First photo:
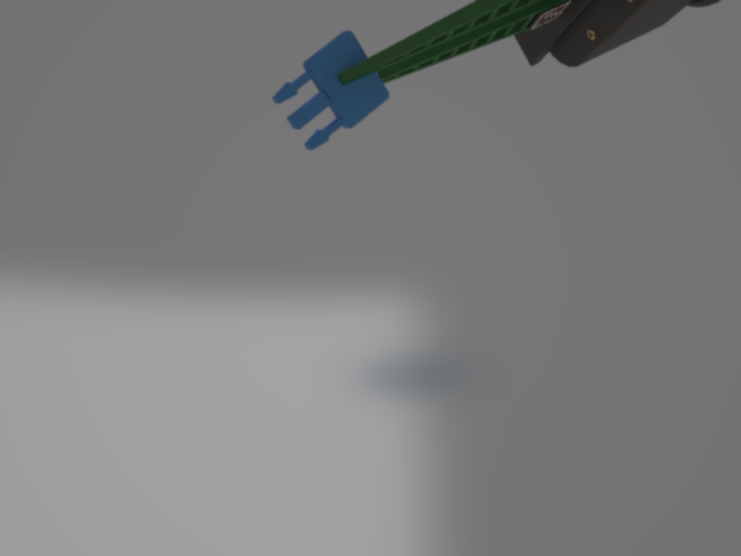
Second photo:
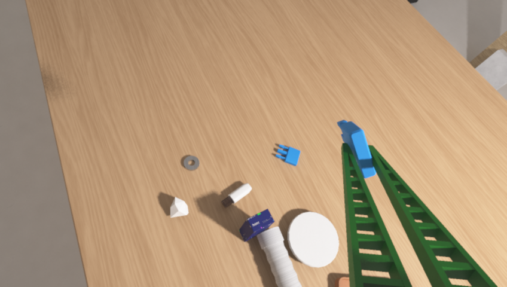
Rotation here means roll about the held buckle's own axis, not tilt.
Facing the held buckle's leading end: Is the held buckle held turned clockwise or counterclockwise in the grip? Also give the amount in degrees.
26° clockwise
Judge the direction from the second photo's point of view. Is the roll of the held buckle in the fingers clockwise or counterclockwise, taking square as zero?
counterclockwise
